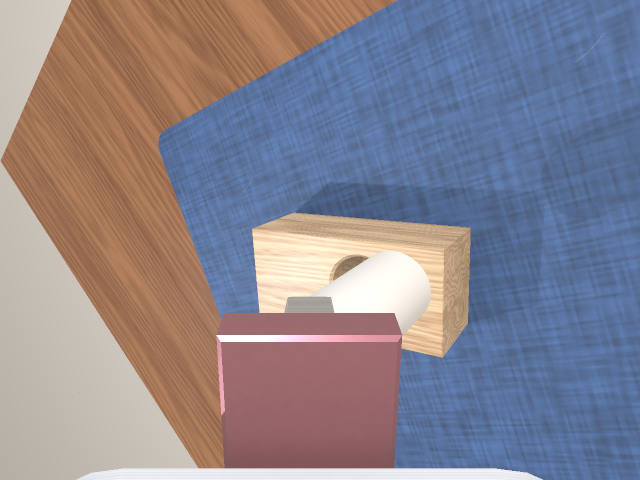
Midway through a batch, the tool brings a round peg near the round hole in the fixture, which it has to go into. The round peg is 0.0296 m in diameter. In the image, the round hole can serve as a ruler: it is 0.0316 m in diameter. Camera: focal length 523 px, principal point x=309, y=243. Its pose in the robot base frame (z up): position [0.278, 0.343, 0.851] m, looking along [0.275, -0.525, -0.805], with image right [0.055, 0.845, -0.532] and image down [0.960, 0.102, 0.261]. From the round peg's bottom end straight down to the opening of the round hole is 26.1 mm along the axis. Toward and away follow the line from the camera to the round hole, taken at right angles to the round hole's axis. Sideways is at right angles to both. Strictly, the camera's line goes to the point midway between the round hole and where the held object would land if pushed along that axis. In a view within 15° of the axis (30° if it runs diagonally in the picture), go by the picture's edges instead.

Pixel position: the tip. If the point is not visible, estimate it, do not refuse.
x=395, y=286
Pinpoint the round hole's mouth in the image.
x=360, y=289
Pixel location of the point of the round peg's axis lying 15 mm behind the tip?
x=379, y=299
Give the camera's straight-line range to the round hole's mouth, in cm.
24.6 cm
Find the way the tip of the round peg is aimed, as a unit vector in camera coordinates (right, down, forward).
[0.53, -0.26, 0.81]
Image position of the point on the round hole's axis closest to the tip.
x=333, y=310
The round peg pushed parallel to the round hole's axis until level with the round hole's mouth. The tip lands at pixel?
x=420, y=266
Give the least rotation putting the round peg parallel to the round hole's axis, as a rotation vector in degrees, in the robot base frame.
[0, 0, 0]
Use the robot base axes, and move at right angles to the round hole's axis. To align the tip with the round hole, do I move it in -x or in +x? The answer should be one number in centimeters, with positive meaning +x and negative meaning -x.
1.5
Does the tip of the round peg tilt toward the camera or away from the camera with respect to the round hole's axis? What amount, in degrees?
0°
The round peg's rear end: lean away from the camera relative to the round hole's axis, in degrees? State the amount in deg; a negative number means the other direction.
0
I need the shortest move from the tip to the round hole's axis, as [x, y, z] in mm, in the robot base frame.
[15.4, -28.8, 0.0]
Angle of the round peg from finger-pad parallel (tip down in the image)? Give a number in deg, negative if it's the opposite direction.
0
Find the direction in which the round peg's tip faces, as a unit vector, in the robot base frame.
[0.00, 0.00, -1.00]
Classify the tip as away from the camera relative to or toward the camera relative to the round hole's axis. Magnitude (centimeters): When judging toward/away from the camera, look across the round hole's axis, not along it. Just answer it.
Toward, 3.2 cm
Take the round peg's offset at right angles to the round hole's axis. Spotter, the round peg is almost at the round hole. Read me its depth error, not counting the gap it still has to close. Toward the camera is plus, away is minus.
+32 mm
